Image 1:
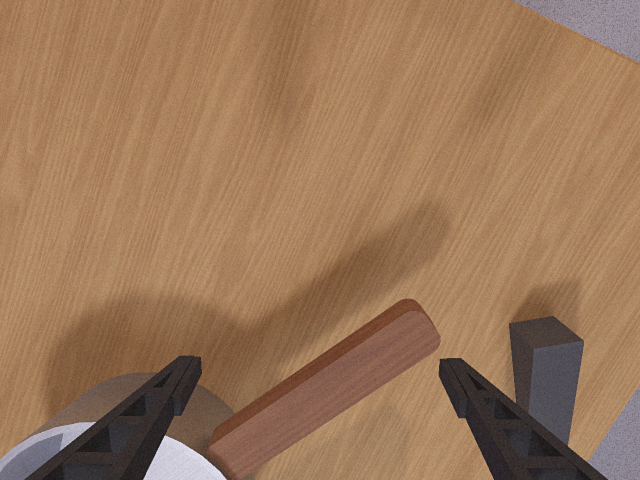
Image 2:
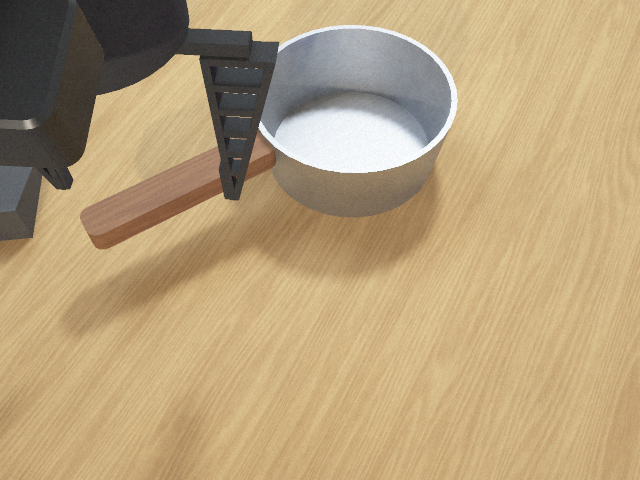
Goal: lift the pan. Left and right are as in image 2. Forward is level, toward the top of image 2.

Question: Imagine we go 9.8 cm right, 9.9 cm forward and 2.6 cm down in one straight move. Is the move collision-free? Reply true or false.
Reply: true
